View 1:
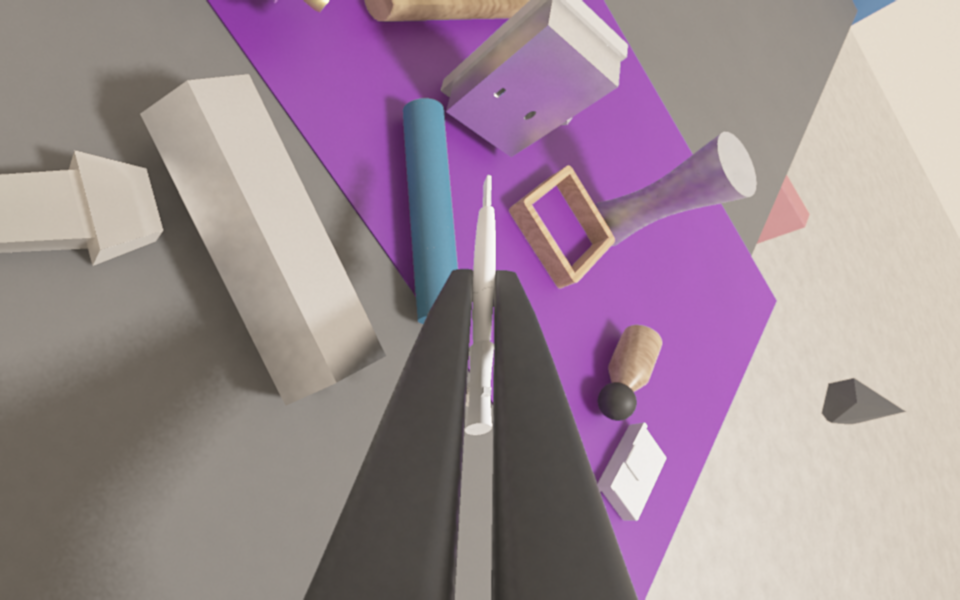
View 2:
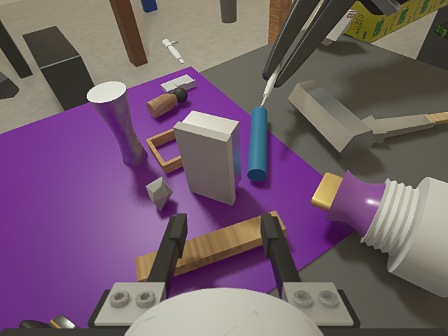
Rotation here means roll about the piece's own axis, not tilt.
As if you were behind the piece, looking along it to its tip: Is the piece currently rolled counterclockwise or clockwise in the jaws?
clockwise

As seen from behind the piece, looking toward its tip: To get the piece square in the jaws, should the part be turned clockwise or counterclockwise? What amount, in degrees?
counterclockwise, 16.2°

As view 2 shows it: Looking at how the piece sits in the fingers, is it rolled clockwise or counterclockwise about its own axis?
counterclockwise

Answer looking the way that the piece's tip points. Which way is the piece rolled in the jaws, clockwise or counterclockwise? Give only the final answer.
clockwise
